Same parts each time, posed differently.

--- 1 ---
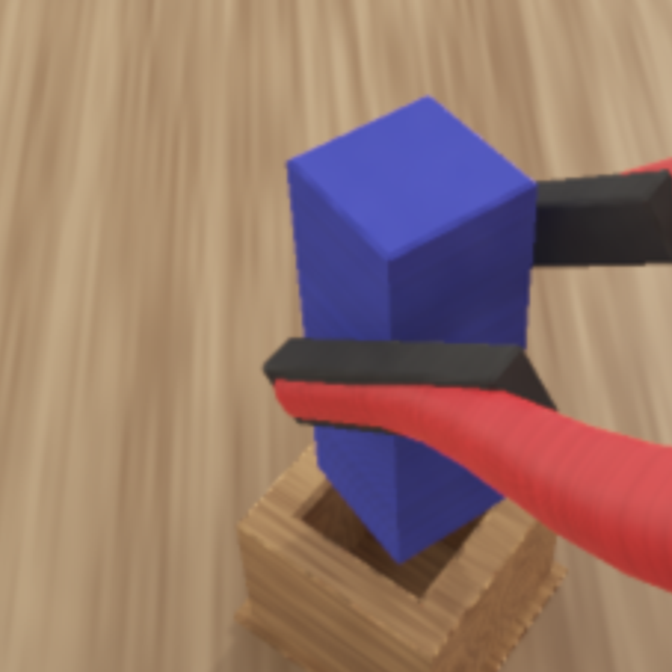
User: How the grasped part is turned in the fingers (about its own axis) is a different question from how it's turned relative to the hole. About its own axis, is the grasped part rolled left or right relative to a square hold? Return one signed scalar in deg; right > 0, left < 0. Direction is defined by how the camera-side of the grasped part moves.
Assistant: -18
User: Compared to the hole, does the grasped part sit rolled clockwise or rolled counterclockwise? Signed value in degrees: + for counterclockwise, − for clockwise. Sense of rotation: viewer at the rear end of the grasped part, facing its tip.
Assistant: -19
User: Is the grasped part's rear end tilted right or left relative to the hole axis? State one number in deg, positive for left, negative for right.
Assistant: +1
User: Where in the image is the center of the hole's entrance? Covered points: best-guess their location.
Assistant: (402, 502)

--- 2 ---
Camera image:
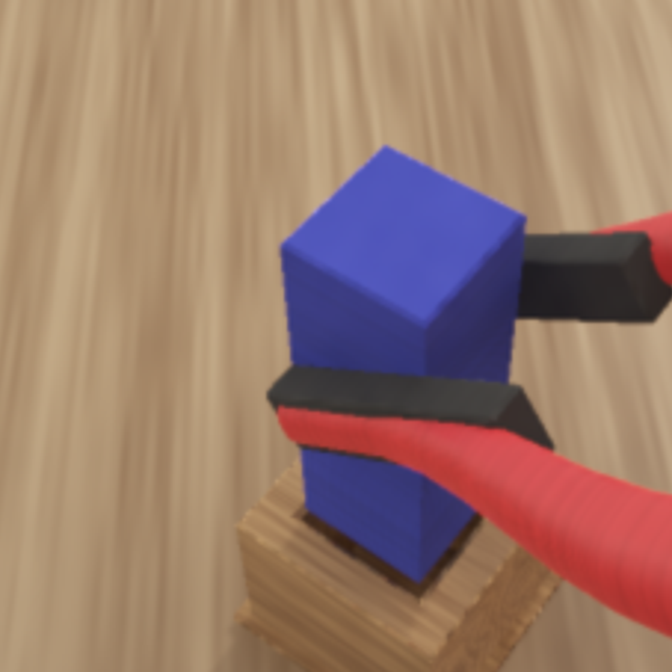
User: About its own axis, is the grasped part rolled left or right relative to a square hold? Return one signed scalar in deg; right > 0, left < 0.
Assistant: 0
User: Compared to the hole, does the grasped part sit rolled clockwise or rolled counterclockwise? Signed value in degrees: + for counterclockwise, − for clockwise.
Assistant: 0
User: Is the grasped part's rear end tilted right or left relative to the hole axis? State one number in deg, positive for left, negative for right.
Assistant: 0
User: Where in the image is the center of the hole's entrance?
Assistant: (402, 502)

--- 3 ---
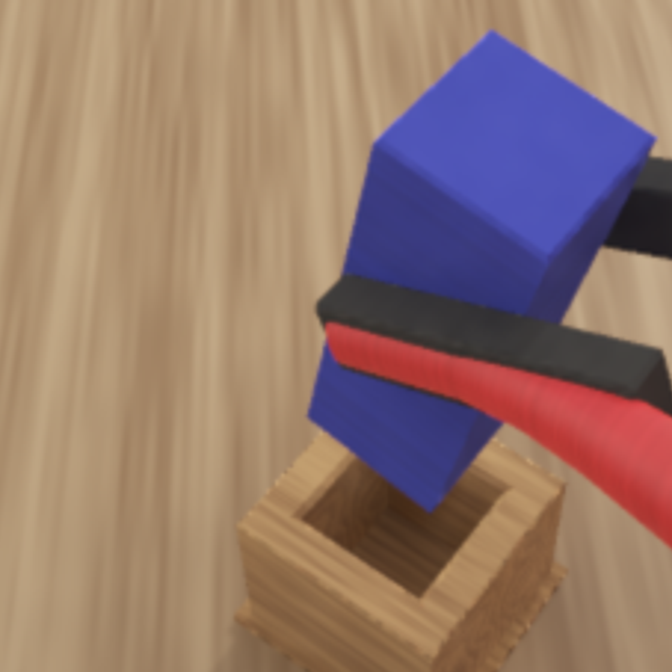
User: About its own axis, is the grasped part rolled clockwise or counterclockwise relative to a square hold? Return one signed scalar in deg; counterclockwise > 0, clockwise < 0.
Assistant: 0
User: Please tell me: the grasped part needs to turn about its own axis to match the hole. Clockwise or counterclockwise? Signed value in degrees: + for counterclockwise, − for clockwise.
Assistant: 0
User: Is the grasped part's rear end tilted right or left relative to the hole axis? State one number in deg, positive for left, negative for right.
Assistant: -10
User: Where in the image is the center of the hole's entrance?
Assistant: (402, 502)

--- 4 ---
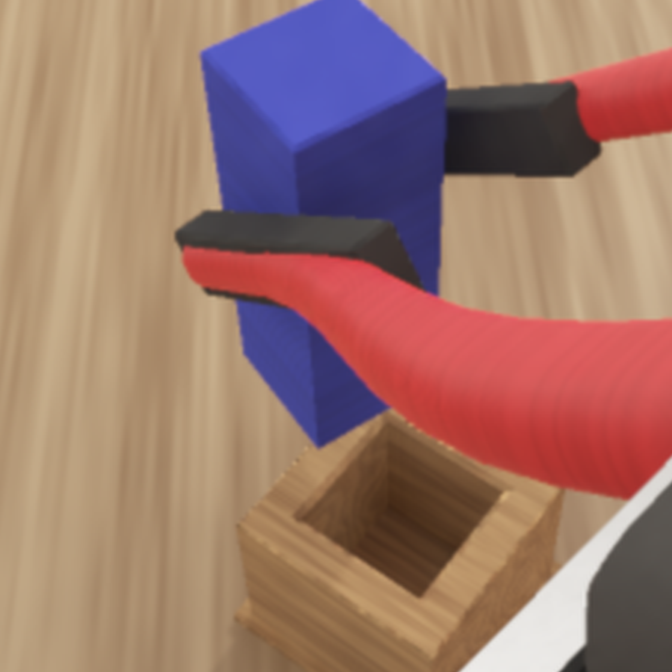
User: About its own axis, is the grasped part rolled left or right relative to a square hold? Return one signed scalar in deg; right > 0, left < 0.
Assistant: -11
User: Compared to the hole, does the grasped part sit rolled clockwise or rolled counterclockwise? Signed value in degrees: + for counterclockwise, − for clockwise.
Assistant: -19
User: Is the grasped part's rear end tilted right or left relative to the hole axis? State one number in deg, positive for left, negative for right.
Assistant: 0
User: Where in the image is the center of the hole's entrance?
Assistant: (402, 502)

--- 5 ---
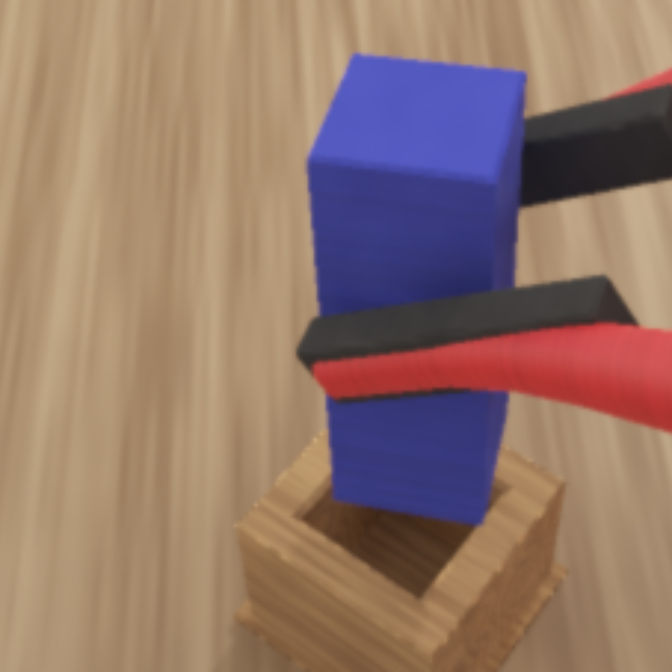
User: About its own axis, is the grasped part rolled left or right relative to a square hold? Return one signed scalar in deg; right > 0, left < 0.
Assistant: +8
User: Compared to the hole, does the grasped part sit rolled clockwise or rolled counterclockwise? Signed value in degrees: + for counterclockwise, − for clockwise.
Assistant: +23
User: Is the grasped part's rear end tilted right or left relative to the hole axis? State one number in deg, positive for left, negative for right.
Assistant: +1
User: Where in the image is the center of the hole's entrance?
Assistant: (402, 502)

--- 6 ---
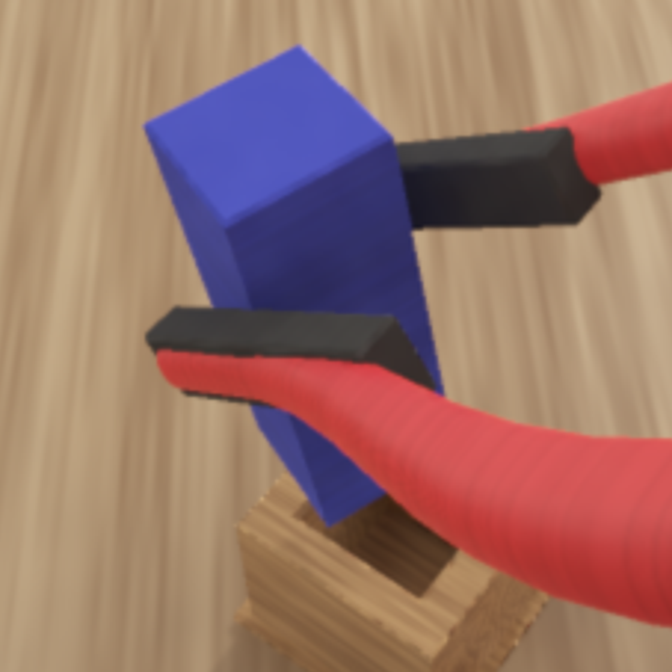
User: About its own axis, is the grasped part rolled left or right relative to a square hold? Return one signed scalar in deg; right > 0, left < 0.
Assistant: -22
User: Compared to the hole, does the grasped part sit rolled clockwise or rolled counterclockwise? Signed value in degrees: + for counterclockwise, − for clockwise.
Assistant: -22
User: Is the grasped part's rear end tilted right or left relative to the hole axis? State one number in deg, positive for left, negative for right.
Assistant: +8
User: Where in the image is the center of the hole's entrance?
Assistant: (402, 502)

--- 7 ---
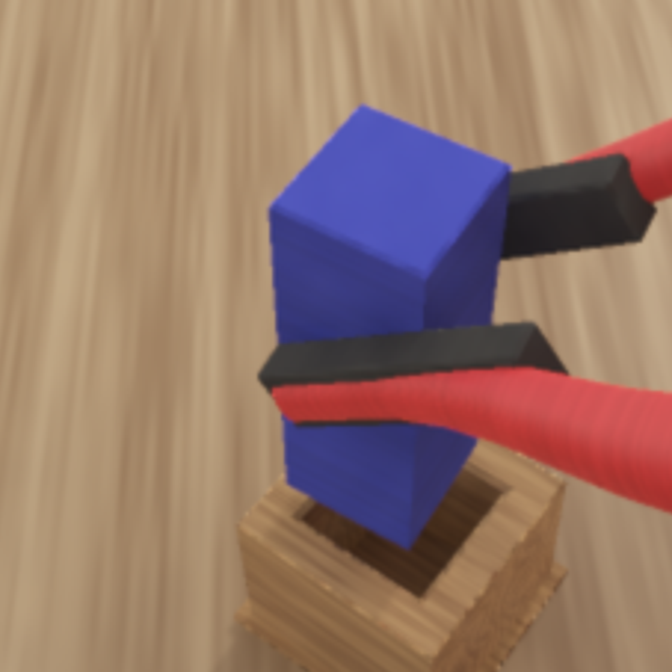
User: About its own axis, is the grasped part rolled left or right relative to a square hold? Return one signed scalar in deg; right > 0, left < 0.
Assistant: -5
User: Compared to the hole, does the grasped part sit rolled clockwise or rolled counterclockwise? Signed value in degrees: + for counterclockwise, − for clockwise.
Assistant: +6
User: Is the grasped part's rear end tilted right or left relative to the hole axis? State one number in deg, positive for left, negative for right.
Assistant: -2
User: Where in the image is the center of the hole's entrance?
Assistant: (402, 502)

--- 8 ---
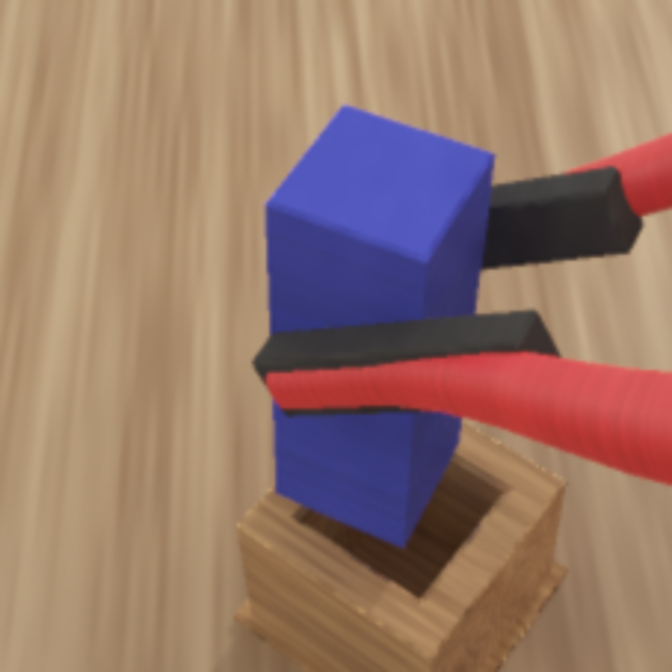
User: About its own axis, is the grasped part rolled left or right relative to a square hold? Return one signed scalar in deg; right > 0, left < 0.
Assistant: 0
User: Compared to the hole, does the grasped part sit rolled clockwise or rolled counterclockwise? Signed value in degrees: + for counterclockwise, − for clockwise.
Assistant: +11
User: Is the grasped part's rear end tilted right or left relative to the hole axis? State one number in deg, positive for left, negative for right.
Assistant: -2
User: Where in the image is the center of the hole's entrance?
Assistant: (402, 502)
